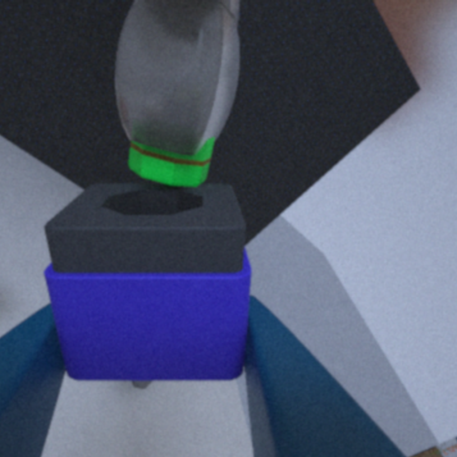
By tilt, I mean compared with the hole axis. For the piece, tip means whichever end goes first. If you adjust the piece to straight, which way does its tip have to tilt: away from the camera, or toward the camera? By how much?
Toward the camera, 2 degrees

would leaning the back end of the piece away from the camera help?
yes

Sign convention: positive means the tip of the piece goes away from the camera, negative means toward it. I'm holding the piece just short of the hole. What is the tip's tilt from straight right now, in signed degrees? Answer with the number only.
2

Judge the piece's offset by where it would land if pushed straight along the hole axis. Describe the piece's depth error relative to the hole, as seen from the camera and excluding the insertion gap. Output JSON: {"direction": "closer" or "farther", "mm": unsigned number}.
{"direction": "farther", "mm": 15.5}

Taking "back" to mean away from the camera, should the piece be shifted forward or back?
forward

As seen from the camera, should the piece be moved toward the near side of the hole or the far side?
near

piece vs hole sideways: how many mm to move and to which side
3.1 mm, left

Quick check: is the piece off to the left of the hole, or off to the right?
It's off to the right.

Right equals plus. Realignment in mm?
-3.1 mm

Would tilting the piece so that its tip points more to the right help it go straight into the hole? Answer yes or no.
yes

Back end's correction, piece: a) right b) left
b

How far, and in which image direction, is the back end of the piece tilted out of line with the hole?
12° to the right
